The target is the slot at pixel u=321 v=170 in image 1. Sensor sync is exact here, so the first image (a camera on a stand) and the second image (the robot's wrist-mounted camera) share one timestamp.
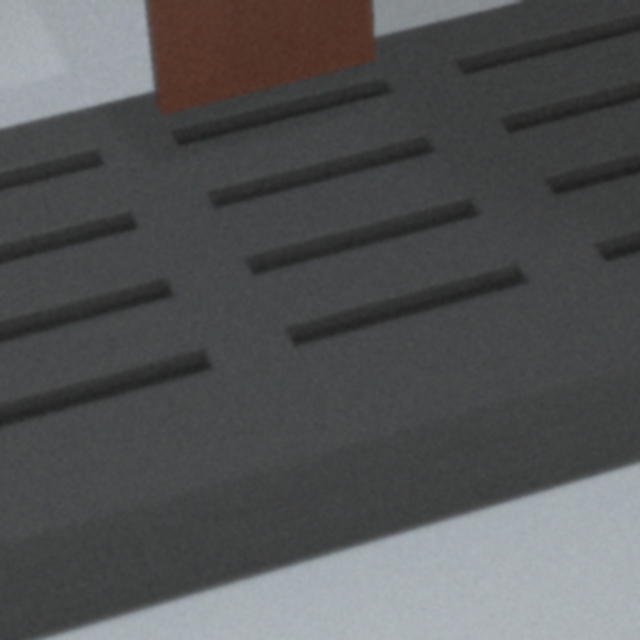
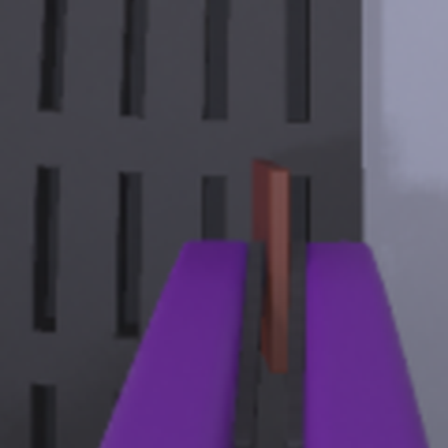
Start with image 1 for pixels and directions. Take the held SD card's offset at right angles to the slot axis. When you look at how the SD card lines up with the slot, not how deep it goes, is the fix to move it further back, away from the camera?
No

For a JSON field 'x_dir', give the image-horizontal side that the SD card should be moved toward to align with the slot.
right

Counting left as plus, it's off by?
6 mm

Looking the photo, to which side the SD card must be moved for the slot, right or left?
Right

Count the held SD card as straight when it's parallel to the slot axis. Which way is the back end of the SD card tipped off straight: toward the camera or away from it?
The back end is tipped away from the camera.

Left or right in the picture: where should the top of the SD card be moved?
Right

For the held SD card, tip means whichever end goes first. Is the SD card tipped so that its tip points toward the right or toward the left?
Its tip points toward the right.

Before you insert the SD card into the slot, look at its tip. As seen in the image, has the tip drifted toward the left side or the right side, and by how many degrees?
The right side, 2 degrees
